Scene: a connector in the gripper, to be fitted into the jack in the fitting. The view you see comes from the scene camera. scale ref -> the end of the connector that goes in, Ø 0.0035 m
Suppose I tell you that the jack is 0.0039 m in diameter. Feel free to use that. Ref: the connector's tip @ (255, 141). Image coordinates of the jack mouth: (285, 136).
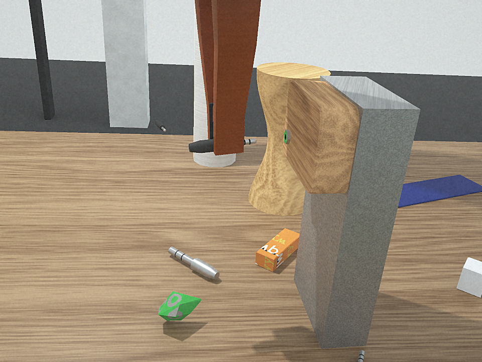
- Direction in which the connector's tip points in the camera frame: [0.96, -0.12, 0.27]
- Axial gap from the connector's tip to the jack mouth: 20.1 mm
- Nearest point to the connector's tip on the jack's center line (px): (256, 136)
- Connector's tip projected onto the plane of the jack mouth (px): (285, 141)
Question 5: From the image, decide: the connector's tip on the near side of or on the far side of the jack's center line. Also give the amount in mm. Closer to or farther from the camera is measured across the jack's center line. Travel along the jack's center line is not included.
Unclear from this view: somewhere between 3.0 mm to the near side and 9.0 mm to the far side. A closer look or another angle would help.
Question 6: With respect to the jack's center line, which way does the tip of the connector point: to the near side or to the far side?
Far side
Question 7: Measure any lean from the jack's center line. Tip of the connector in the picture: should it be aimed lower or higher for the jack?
lower
